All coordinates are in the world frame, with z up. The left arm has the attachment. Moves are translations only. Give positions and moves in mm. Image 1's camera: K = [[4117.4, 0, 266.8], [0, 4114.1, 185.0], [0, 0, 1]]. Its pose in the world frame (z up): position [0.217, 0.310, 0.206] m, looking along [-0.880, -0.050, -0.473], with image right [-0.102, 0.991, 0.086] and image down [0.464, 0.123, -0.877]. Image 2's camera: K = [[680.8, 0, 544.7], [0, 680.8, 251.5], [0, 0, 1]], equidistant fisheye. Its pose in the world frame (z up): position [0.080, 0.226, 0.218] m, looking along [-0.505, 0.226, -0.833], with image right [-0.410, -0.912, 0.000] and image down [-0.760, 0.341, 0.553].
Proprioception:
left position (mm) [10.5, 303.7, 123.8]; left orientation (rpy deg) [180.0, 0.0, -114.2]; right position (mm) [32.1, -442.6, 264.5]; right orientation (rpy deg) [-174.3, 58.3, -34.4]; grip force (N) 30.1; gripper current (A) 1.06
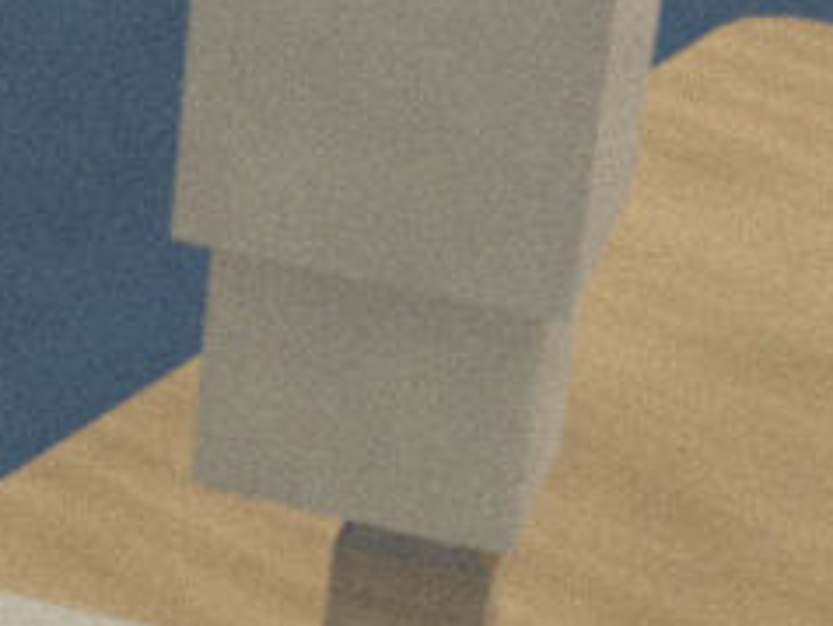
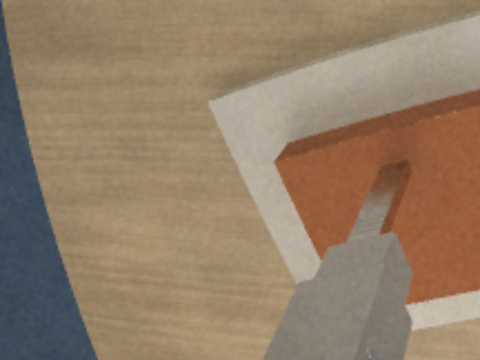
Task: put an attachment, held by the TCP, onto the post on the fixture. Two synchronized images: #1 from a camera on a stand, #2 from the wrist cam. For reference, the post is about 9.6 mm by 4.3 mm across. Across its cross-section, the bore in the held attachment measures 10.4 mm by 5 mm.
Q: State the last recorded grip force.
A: 30.1 N
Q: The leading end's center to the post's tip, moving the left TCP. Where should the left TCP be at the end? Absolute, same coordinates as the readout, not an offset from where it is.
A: [11.5, 306.8, 120.3]
